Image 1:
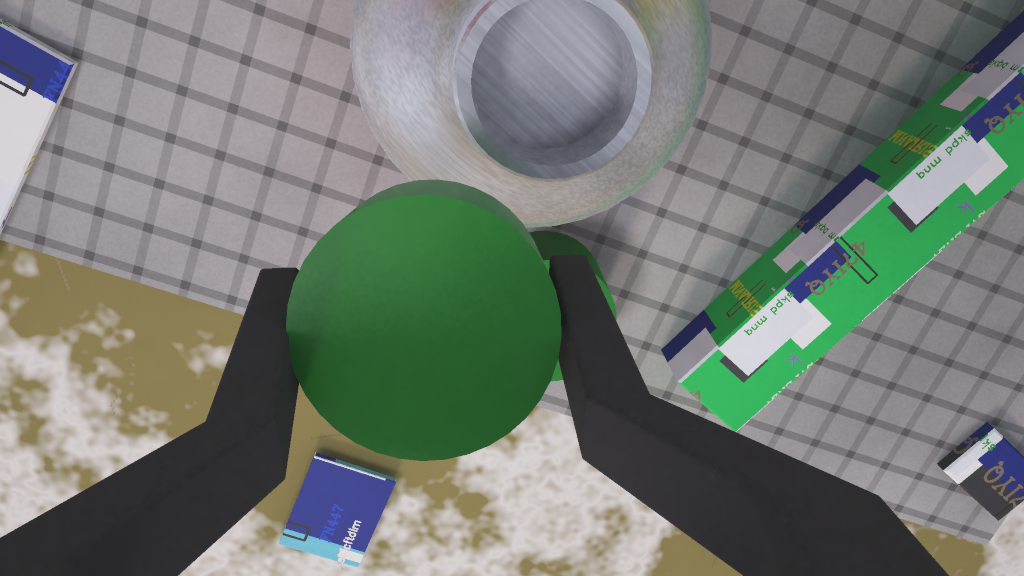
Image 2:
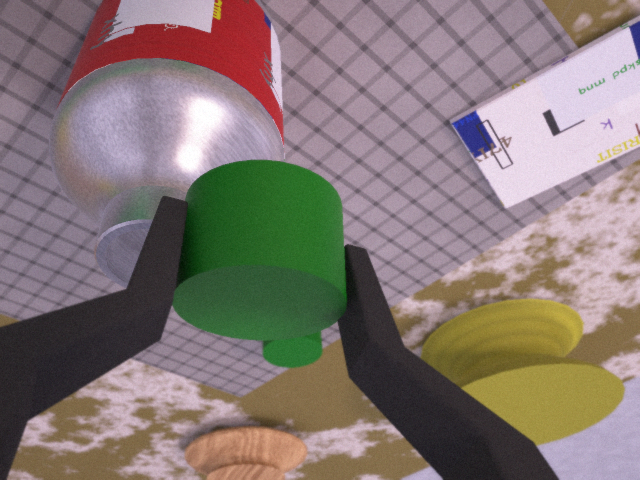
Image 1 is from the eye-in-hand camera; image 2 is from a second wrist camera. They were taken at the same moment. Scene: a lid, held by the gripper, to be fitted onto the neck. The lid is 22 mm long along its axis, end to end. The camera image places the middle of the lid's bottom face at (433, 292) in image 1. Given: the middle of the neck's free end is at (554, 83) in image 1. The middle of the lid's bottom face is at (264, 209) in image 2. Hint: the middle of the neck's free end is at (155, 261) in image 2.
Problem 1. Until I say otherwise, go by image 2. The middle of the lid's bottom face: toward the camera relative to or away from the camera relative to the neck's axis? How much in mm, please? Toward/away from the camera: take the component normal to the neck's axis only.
toward, 24.4 mm
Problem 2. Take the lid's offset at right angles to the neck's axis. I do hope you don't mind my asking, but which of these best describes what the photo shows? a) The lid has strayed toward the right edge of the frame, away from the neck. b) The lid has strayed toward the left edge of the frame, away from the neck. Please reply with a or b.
a
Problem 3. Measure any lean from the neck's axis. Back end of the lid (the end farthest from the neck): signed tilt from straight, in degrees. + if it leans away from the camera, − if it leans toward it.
10°
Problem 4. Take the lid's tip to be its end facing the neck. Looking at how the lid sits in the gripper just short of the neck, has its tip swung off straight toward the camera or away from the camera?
Its tip has swung 10° toward the camera.
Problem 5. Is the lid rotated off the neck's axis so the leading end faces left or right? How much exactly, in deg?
right, 1 degree
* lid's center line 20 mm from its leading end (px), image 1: (425, 327)
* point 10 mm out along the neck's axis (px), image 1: (563, 95)
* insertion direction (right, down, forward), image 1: [-0.06, -0.37, 0.93]
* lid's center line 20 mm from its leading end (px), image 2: (260, 297)
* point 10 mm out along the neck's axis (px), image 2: (149, 296)
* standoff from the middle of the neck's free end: 3.8 mm
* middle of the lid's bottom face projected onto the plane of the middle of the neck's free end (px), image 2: (264, 196)
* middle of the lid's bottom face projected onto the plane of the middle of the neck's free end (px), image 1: (434, 282)
